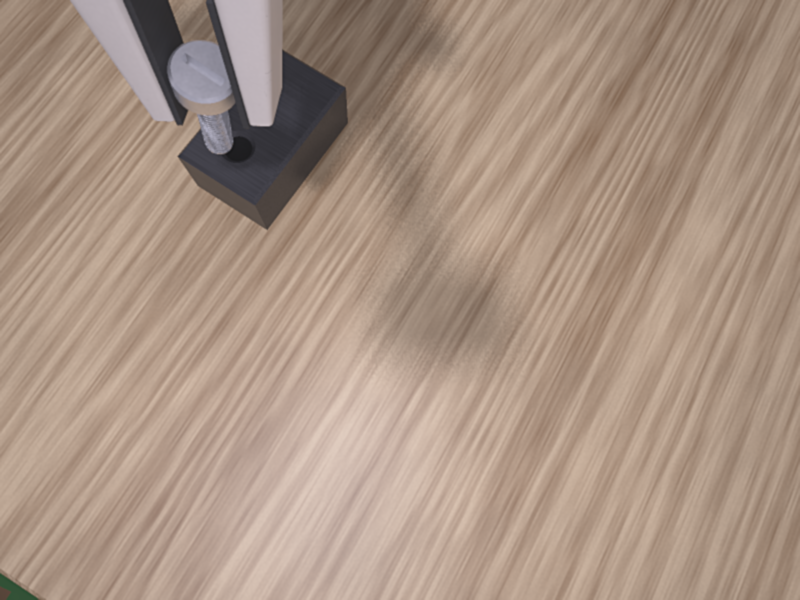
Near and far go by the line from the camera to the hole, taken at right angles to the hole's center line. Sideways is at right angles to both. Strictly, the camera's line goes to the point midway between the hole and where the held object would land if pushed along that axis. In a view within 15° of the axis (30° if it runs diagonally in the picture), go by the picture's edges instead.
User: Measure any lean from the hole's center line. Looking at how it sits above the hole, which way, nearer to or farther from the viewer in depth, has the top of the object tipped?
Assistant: Toward the viewer
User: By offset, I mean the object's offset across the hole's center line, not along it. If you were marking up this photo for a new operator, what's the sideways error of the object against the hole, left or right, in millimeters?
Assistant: Left, 4.4 mm
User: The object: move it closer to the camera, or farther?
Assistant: Farther
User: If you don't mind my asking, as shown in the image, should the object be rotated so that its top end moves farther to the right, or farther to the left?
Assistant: Its top end should move 6° farther to the left.
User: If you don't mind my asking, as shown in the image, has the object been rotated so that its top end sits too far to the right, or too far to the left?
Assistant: Its top end sits 6° too far to the right.
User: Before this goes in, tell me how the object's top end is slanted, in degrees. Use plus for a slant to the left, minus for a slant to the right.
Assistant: -6°
